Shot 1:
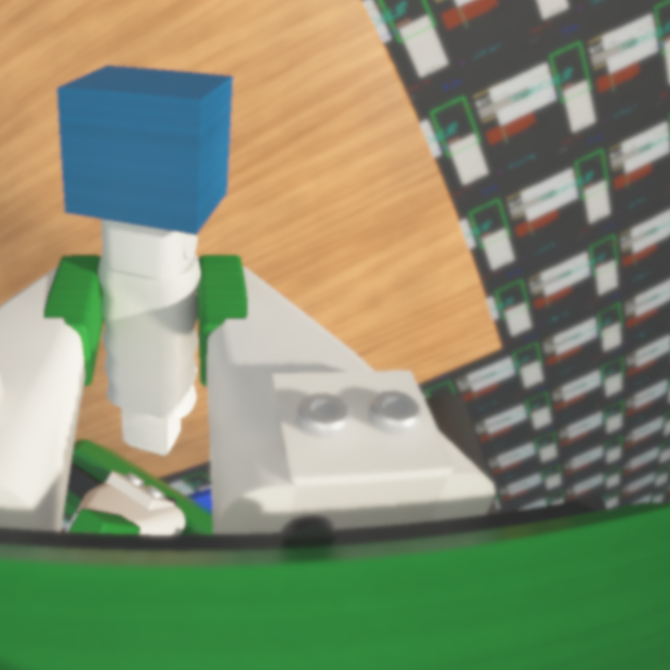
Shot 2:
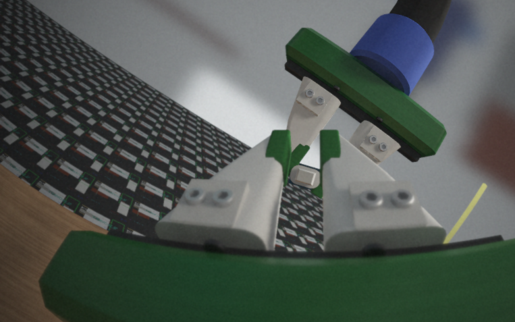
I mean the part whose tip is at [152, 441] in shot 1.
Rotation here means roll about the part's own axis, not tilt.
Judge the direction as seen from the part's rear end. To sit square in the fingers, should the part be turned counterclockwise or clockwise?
counterclockwise
